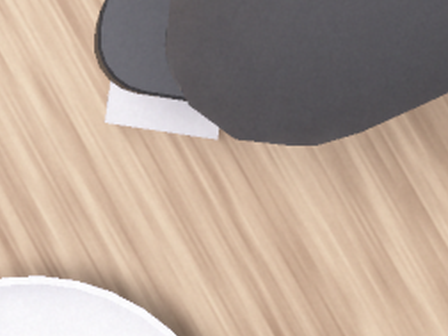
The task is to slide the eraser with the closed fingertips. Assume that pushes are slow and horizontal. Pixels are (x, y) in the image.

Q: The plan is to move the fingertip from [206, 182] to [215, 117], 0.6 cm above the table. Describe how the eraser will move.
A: It slides, and turns counterclockwise by about 30° (seen from above).
